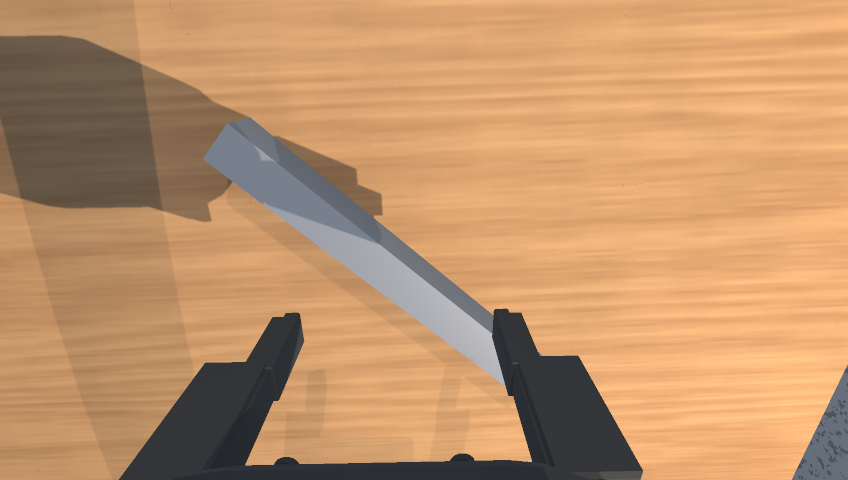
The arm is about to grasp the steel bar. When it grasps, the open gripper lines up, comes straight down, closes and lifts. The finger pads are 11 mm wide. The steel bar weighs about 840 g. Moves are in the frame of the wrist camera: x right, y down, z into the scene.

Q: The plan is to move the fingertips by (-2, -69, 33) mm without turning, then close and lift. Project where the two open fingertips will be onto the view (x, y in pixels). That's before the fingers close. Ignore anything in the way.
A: (319, 162) and (475, 160)

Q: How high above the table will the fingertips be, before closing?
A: 15 mm

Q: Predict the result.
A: A finger hits the steel bar on the way in.

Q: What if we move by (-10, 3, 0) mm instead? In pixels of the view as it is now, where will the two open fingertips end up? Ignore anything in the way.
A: (275, 335) and (466, 332)

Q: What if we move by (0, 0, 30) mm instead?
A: (322, 312) and (481, 309)

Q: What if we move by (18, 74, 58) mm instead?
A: (369, 441) and (506, 438)
